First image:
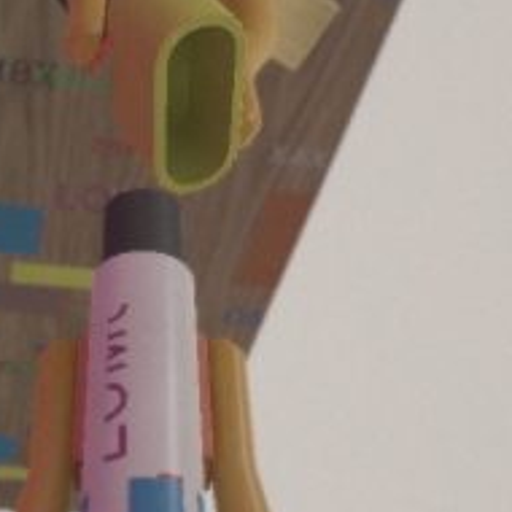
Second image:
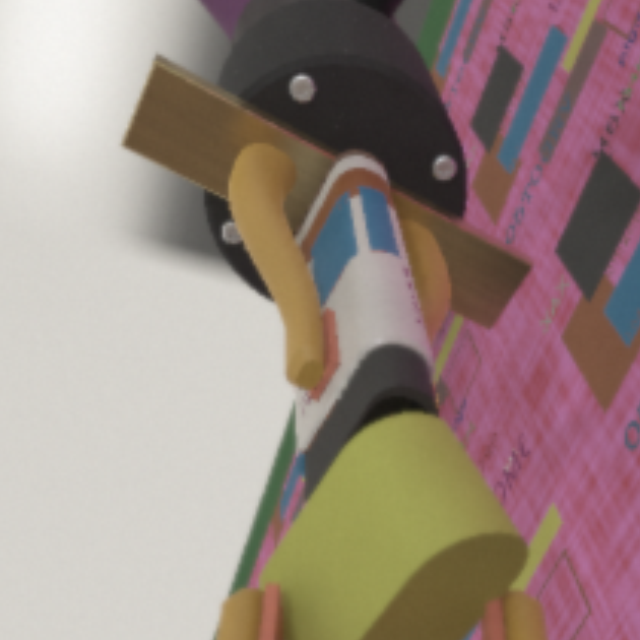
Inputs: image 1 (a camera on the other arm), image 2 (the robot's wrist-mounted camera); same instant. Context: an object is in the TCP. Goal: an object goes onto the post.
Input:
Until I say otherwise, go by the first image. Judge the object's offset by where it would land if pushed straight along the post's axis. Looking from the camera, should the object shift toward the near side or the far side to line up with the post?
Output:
Far side
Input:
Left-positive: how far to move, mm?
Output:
9.0 mm
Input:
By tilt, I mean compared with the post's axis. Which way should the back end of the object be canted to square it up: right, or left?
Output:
It should be canted right.
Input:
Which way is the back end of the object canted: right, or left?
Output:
It's canted left.
